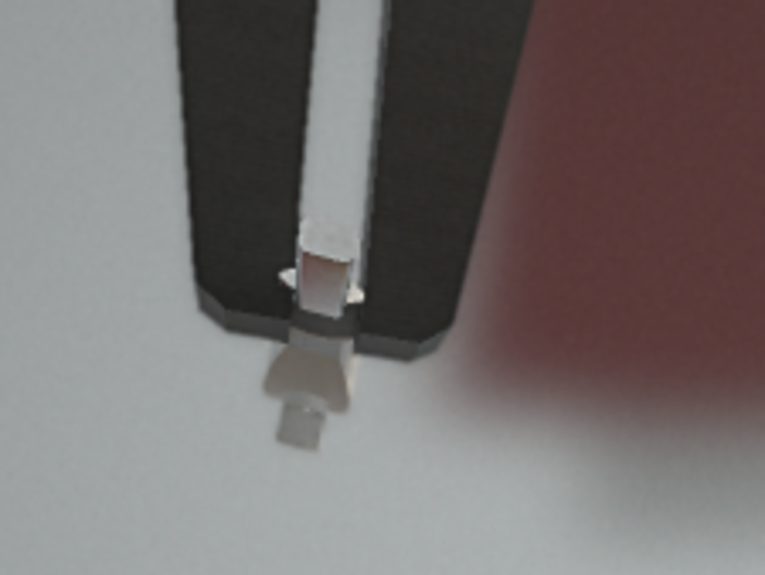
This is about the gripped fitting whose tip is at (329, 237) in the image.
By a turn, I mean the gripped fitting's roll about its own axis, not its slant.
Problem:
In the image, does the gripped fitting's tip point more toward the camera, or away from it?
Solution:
Toward
